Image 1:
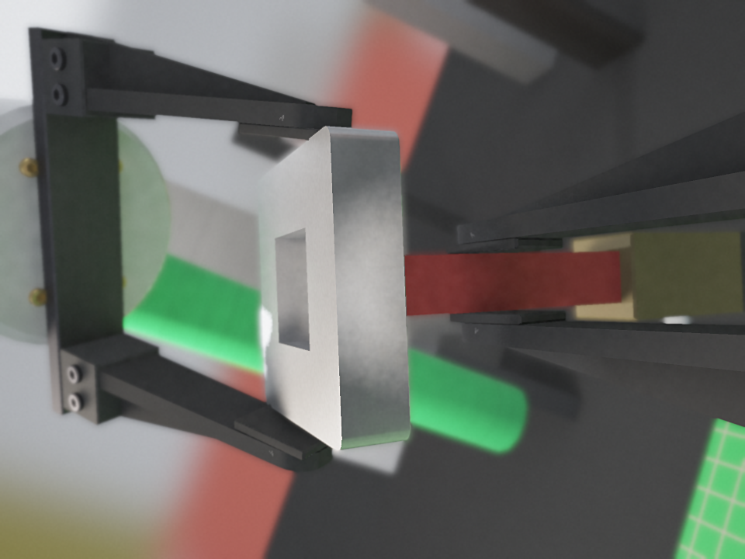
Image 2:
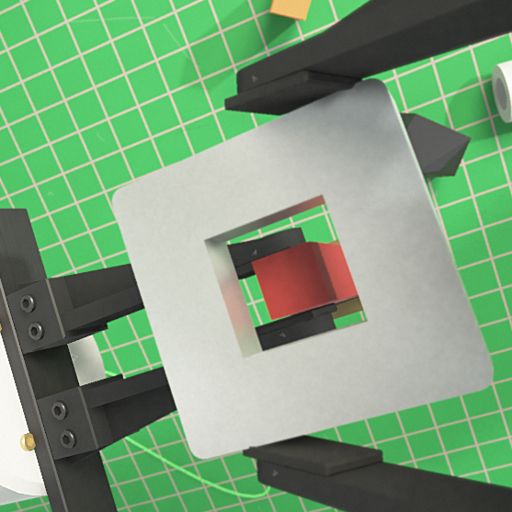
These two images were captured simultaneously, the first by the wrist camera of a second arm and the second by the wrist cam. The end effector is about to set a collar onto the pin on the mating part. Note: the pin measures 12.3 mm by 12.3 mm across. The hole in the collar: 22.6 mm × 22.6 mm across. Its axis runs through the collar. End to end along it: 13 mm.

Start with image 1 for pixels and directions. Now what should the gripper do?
It's lined up and straight, so slide it straight on.
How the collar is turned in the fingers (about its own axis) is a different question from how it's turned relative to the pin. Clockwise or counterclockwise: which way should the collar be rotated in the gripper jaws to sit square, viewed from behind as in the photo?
Clockwise
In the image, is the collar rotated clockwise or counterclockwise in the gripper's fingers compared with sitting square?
counterclockwise
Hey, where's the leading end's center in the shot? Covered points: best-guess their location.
[349, 287]
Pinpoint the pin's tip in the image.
[372, 287]
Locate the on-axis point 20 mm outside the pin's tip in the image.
[277, 291]
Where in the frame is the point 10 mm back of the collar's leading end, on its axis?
[303, 289]
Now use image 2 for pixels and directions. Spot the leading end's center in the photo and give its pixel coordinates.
[298, 277]
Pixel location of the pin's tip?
[290, 281]
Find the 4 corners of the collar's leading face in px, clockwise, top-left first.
[136, 198], [390, 88], [497, 374], [216, 446]
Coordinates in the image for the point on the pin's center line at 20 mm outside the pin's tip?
[262, 283]
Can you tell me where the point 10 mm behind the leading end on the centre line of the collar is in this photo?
[285, 278]
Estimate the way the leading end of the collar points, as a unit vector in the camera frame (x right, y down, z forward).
[0.43, -0.02, 0.90]
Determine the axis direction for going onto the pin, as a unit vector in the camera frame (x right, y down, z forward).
[0.43, -0.02, 0.90]
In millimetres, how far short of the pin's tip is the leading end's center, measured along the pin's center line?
4 mm
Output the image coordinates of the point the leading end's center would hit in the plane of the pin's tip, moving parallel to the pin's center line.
[303, 277]
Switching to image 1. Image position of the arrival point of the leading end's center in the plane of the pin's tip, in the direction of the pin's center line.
[367, 287]
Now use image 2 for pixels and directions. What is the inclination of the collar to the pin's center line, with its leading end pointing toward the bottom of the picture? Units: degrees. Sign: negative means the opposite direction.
-0.1
